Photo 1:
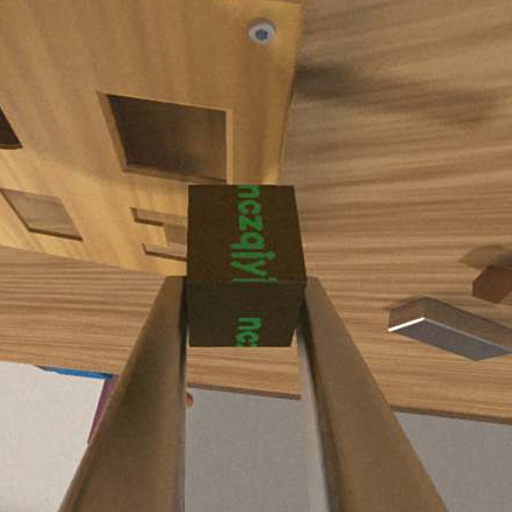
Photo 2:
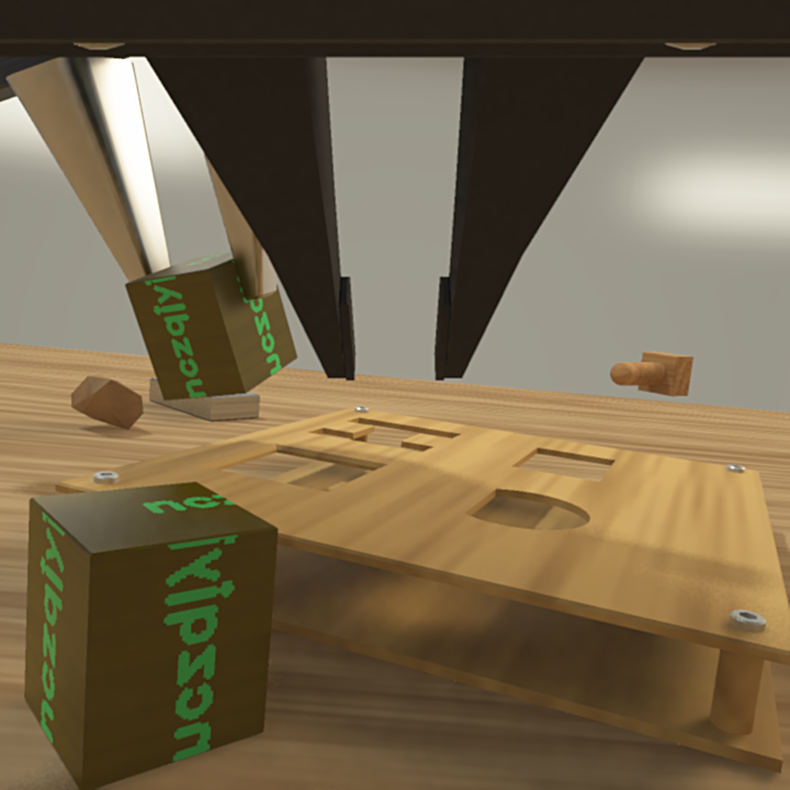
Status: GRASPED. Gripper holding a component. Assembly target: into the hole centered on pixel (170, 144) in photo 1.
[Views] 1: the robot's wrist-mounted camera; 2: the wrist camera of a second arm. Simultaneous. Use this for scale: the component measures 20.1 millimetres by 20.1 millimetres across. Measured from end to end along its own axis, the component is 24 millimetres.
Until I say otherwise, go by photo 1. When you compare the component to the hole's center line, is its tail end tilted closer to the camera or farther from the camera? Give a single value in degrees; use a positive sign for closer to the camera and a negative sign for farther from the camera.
19

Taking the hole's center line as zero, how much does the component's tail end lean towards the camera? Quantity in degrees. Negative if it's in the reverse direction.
19

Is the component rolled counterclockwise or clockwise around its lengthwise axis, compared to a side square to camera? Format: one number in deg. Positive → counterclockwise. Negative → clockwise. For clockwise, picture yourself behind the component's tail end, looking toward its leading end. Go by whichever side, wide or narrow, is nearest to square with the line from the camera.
-6

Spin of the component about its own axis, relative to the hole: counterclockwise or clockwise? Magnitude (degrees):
clockwise, 1°

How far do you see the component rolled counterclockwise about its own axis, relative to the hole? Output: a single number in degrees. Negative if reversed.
-1

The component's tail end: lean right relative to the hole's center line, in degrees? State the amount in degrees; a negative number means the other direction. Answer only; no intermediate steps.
9

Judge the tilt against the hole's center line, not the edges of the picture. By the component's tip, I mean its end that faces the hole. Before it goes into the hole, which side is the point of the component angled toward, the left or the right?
It's angled toward the left.
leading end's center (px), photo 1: [237, 222]
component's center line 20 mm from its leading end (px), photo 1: [241, 298]
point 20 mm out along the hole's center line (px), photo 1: [147, 225]
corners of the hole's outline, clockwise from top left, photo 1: [104, 96], [225, 114], [226, 185], [126, 169]
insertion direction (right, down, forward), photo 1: [0.21, -0.93, 0.31]
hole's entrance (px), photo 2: [298, 465]
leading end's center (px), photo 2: [232, 379]
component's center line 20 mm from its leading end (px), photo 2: [203, 284]
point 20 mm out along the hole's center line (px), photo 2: [305, 364]
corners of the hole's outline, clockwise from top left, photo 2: [210, 465], [277, 445], [379, 464], [324, 488]
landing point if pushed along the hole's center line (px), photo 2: [228, 449]
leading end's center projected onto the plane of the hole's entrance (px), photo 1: [251, 162]
